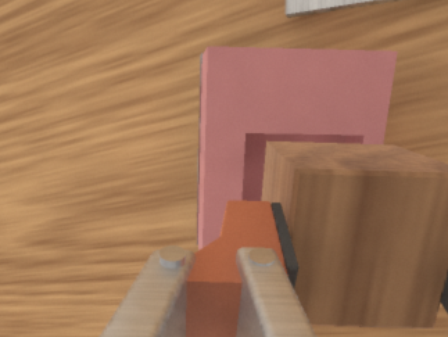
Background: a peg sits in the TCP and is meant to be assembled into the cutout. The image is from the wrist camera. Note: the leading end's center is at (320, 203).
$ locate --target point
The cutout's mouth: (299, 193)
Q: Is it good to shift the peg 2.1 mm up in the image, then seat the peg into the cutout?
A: No. That move goes the wrong way. Tilt the peg's back end 2° right and 2° up in the image, pivoting on its leading end. Move the peg 2.1 mm down in the image. Then slide it straight in.
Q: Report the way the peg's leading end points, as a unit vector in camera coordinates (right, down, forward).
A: [0.01, -0.37, 0.93]
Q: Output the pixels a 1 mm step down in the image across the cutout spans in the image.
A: 3.0
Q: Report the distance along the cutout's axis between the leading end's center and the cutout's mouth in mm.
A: 24.5 mm
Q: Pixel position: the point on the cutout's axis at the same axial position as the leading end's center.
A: (321, 211)
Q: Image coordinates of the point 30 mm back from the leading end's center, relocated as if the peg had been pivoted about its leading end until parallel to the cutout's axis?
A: (361, 235)
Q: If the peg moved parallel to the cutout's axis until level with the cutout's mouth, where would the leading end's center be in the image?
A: (298, 187)
